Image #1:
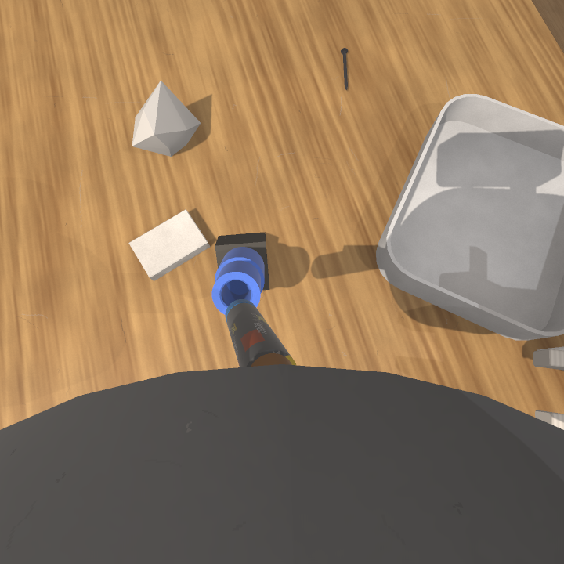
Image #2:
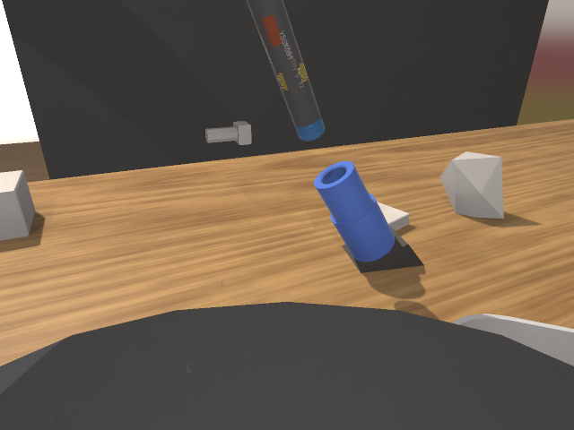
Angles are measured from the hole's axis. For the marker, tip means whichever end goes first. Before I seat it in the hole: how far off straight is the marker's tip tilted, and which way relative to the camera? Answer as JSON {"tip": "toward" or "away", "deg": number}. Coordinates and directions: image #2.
{"tip": "away", "deg": 10}
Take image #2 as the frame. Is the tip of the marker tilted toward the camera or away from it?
away
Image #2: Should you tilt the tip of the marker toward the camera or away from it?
toward
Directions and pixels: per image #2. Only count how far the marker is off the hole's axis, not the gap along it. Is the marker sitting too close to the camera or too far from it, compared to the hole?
Too close
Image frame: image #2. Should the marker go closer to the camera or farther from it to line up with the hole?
Farther
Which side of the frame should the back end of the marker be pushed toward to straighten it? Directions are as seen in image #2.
Left
